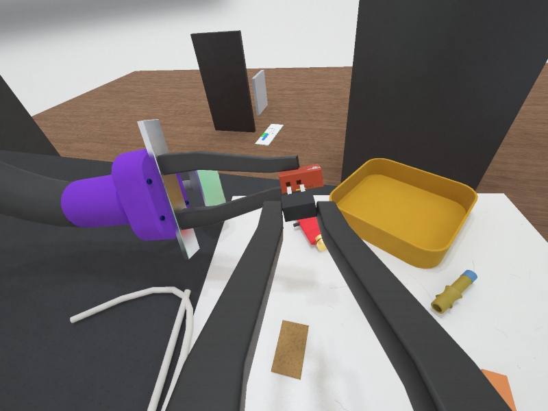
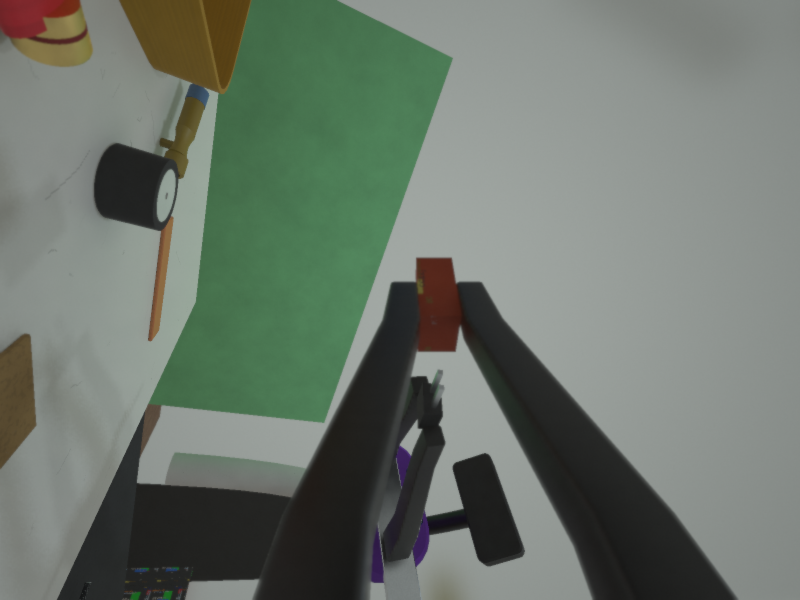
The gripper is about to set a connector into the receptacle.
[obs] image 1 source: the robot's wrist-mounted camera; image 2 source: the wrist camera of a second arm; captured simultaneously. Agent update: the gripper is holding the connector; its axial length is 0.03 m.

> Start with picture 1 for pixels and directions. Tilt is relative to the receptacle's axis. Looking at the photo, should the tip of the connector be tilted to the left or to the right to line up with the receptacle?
To the right.
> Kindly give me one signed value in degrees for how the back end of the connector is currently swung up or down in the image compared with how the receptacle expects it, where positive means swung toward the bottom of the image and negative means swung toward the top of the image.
+10°
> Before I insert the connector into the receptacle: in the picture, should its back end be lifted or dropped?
Lifted
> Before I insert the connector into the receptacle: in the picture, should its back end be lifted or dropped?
Lifted
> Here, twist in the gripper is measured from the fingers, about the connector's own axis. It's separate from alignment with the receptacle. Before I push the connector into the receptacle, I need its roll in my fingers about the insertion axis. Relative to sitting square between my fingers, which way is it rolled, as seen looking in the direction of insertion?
Counterclockwise
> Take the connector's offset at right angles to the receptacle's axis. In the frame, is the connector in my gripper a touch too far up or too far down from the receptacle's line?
up
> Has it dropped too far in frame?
No
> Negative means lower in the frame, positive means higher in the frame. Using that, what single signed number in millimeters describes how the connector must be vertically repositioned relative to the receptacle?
-5.5 mm
